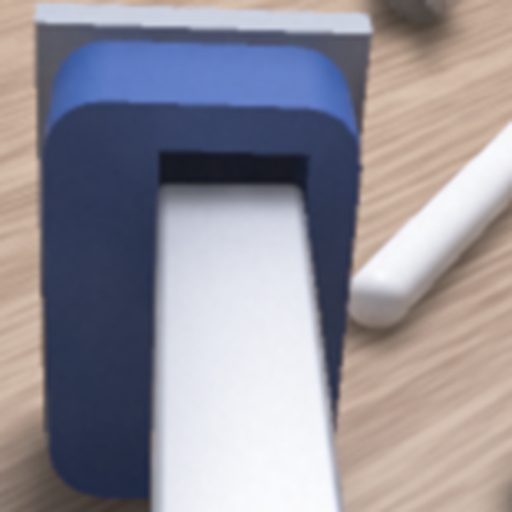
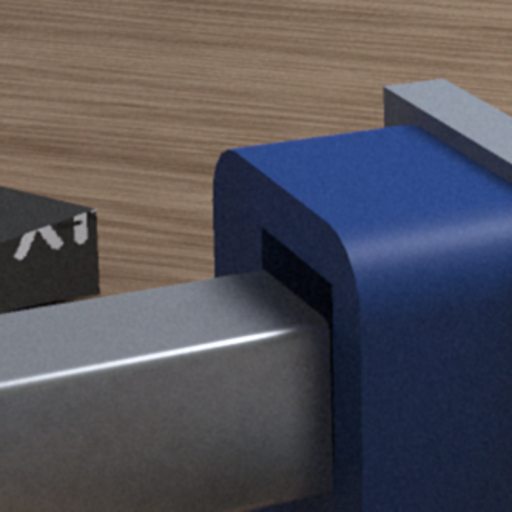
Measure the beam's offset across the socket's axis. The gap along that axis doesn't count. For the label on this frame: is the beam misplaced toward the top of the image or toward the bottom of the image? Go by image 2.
Bottom
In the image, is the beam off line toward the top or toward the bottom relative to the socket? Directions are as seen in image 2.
Toward the bottom
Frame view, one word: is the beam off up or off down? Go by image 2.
down
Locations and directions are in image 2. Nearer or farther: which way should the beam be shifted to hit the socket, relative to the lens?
Nearer
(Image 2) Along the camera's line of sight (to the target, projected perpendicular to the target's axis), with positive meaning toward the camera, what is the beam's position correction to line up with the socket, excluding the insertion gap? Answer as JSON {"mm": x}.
{"mm": 2}
